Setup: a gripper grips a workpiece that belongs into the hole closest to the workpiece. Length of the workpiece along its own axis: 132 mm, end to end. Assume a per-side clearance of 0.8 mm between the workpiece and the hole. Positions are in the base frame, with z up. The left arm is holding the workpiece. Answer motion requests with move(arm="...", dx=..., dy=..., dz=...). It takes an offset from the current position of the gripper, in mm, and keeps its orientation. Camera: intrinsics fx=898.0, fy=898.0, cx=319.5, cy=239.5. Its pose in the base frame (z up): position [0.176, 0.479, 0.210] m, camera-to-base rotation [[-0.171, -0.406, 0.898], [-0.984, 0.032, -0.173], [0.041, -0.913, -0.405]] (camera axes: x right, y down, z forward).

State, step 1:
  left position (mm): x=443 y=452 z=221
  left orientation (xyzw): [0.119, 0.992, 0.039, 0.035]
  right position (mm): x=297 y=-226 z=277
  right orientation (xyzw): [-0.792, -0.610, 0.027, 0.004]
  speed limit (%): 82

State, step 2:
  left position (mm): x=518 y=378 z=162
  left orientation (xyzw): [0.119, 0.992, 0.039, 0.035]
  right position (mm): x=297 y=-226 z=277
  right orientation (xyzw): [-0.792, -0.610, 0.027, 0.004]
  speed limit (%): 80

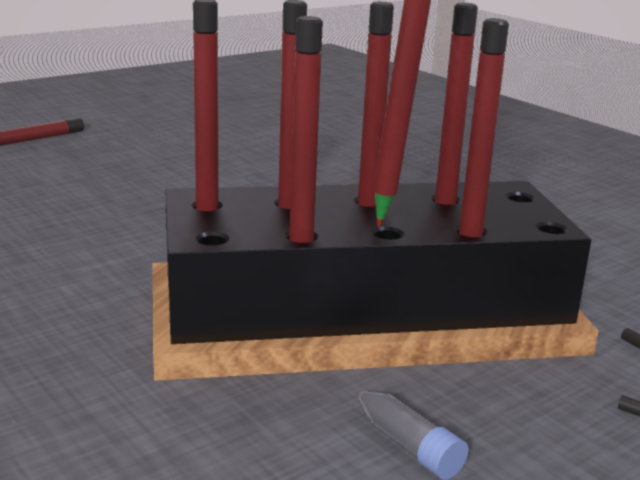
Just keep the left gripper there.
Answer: move(arm="left", dx=0, dy=0, dz=0)
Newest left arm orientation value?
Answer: [0.119, 0.992, 0.039, 0.035]
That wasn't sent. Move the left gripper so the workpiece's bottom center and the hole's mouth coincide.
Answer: move(arm="left", dx=-2, dy=-4, dz=-3)
